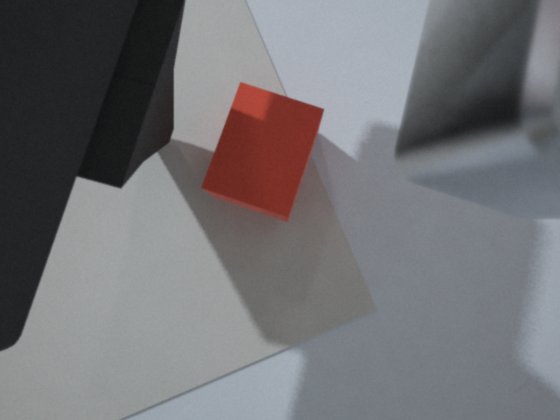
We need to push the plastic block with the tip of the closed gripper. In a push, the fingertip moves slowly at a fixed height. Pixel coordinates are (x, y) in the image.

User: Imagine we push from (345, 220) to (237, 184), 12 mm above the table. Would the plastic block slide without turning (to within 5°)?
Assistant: No.
